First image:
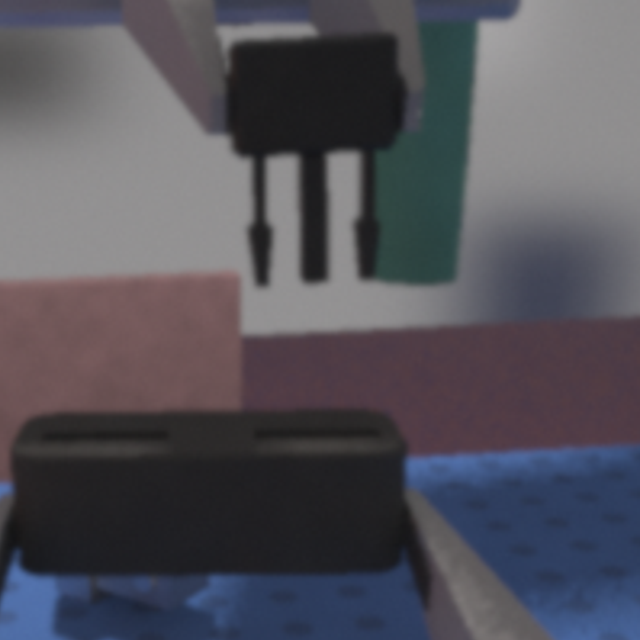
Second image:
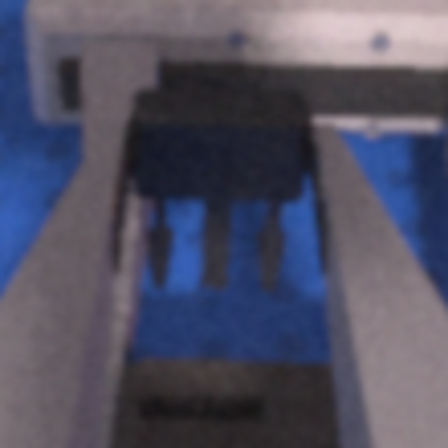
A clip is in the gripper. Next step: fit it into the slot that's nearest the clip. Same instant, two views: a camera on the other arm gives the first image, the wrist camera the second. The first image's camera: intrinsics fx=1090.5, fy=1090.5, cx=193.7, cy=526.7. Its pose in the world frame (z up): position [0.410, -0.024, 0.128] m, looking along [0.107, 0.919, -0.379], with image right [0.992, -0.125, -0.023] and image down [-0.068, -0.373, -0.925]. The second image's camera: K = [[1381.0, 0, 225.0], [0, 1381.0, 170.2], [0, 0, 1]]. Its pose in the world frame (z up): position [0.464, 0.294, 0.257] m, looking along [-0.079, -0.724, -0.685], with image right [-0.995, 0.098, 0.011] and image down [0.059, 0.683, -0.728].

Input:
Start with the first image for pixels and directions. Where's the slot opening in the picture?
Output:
[316, 433]
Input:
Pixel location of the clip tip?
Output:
[313, 281]
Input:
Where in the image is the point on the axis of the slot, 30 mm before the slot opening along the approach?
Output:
[321, 258]
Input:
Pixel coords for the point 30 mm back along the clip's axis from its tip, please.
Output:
[312, 80]
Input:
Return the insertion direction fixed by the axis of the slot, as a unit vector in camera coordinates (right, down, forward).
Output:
[0.01, 0.93, 0.38]
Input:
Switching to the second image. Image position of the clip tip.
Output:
[214, 279]
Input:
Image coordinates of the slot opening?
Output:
[203, 407]
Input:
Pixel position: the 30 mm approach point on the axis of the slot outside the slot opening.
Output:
[202, 286]
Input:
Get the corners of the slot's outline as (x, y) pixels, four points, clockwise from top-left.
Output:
[139, 391], [269, 395], [269, 422], [136, 418]
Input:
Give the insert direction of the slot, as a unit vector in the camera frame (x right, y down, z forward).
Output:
[0.00, 0.73, 0.69]
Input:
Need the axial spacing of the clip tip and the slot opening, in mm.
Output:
26.9 mm
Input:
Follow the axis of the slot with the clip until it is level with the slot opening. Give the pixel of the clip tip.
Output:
[214, 386]
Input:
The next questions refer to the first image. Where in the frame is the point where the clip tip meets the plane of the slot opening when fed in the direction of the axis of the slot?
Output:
[309, 441]
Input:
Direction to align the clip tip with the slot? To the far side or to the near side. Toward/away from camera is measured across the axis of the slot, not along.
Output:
Far side
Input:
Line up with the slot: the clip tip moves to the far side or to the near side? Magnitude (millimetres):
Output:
Far side, 4.5 mm
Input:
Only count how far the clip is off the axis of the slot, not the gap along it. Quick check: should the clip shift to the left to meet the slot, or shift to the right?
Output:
It should shift to the right.
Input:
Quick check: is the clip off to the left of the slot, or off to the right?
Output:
It's off to the left.
